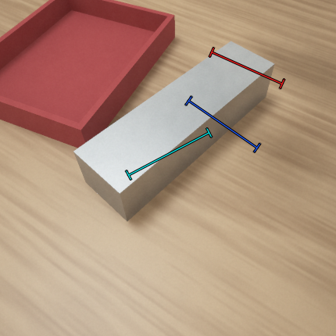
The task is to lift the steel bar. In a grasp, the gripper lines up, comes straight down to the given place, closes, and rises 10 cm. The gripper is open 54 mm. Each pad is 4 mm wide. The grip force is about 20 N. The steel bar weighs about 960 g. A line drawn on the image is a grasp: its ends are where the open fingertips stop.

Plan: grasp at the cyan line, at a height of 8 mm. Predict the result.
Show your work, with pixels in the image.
Open fingertips: [128, 175] and [209, 132]
Way in: a finger hits the steel bar at [209, 106].
Answer: A finger hits the steel bar on the way in.
